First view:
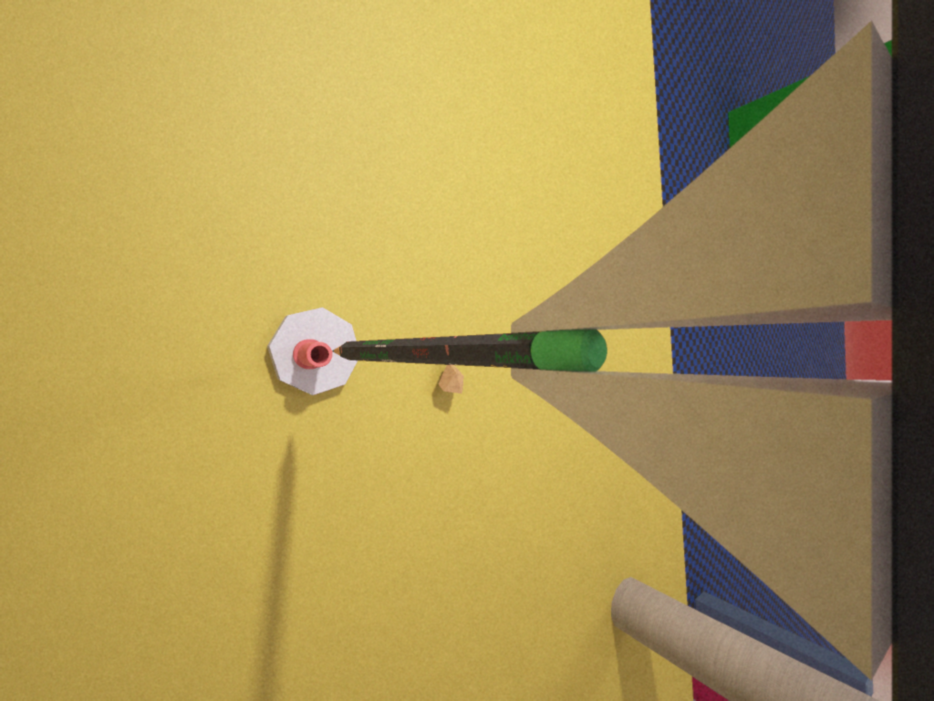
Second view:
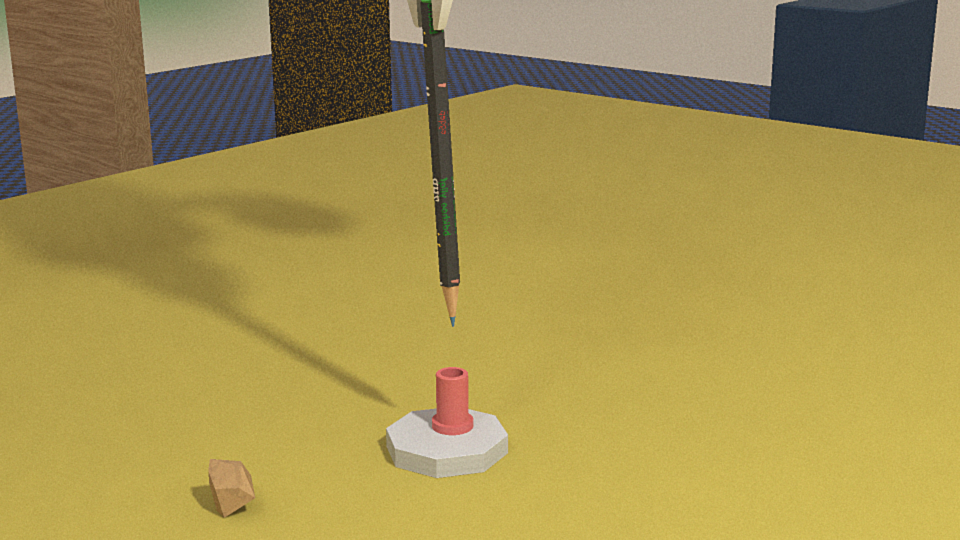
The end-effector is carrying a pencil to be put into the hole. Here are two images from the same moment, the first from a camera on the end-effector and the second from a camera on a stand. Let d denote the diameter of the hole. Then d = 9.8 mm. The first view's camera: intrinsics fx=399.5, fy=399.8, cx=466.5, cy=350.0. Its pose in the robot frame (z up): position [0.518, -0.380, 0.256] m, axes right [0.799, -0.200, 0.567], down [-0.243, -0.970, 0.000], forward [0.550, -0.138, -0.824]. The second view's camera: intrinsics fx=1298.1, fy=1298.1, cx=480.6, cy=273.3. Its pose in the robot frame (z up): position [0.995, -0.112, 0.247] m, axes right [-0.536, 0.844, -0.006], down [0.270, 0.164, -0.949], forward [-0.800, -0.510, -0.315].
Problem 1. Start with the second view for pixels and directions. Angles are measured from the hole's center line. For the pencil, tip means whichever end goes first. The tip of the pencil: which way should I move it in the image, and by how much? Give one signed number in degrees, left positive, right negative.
3°

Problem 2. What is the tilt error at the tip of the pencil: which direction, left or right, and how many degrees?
Right, 3°

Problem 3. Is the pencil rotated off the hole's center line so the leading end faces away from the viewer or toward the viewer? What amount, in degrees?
away, 3°

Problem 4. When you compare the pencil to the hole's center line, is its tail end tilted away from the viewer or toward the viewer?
toward

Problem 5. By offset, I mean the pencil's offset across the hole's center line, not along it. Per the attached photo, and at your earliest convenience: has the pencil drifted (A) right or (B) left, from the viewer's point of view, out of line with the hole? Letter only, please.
A

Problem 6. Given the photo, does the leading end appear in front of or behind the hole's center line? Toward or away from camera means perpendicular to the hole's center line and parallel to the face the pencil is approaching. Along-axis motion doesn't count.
in front

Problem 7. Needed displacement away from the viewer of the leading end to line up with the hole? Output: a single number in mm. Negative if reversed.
2
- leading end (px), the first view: [332, 350]
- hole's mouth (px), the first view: [319, 354]
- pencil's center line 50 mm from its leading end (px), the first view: [377, 350]
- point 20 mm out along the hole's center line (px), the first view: [330, 354]
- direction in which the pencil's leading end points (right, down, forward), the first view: [-0.62, 0.00, 0.78]
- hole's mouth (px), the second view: [451, 372]
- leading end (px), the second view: [453, 326]
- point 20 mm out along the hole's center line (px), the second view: [451, 328]
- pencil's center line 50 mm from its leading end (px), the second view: [445, 212]
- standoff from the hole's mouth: 22 mm
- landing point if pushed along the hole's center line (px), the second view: [453, 374]
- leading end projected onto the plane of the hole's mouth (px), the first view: [321, 350]

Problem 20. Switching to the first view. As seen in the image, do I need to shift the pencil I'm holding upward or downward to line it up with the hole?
downward
